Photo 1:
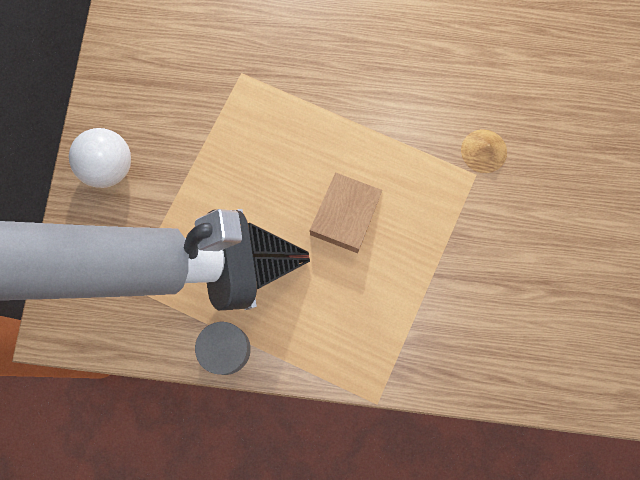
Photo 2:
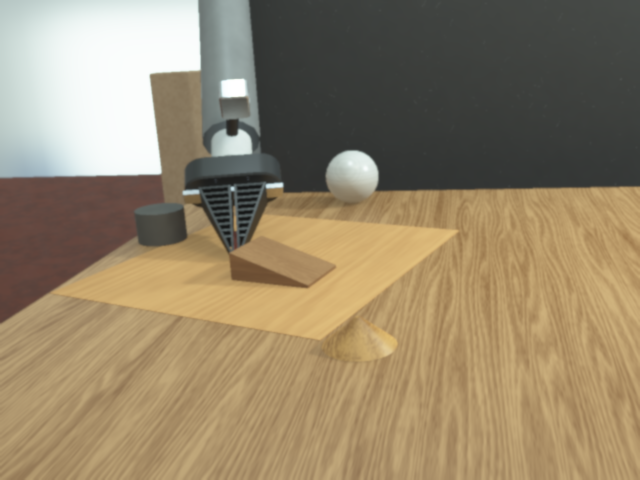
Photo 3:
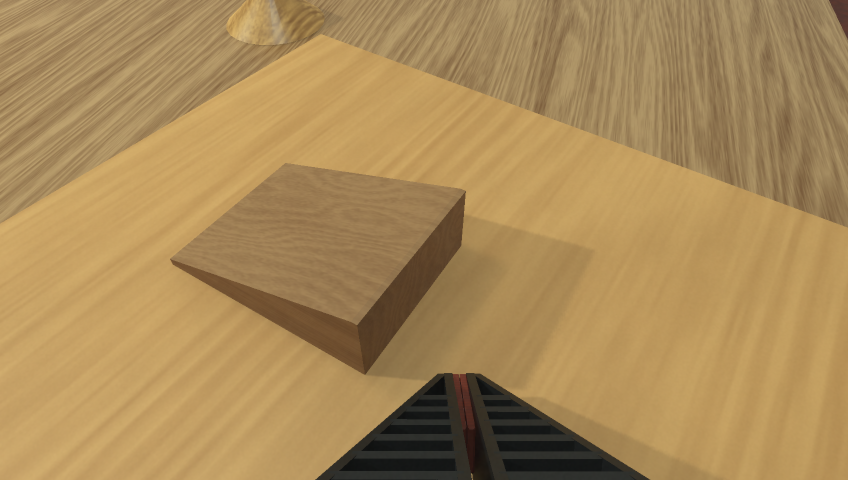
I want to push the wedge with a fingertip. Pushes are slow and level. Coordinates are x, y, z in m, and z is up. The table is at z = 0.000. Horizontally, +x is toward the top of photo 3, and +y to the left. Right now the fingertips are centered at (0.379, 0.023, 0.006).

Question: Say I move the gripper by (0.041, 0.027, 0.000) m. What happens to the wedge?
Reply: It slides along with almost no turn.
